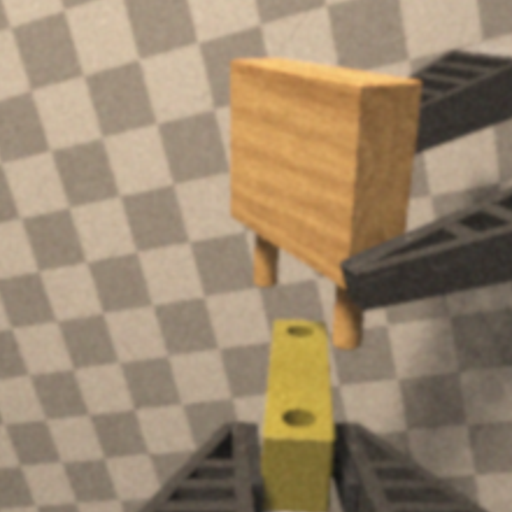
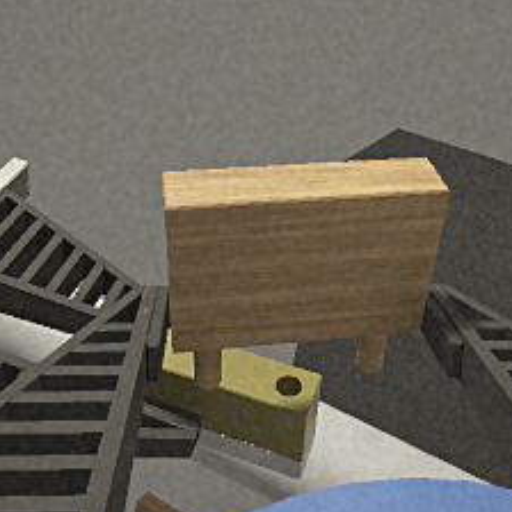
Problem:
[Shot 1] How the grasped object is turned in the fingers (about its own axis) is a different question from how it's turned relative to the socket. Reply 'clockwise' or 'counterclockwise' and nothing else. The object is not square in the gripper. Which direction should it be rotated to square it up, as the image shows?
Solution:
clockwise
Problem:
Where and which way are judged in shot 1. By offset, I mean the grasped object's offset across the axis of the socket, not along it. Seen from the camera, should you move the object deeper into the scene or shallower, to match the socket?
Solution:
Shallower
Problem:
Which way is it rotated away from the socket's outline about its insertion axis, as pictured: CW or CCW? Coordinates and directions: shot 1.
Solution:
CCW
